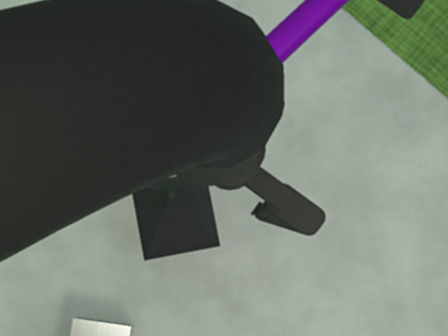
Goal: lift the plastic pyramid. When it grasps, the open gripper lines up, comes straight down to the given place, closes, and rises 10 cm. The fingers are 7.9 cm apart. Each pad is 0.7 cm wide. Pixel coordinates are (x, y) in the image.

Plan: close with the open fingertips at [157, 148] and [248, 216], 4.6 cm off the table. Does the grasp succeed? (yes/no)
no
